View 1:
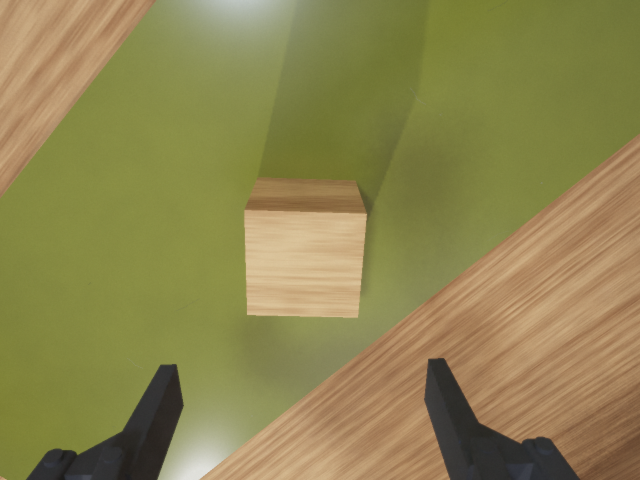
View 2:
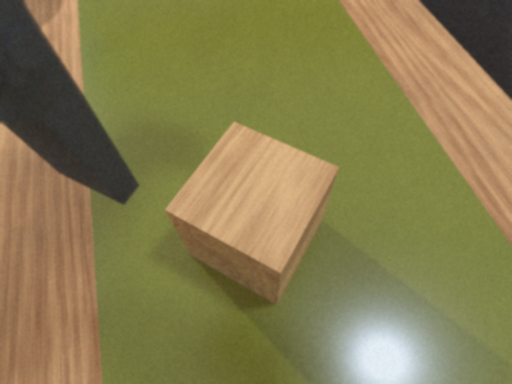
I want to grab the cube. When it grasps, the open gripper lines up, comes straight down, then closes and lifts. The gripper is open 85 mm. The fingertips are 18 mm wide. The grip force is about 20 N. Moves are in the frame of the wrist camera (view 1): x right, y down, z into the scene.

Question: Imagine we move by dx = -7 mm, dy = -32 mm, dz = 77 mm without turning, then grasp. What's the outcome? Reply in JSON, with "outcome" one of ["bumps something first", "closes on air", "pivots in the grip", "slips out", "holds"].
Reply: {"outcome": "holds"}
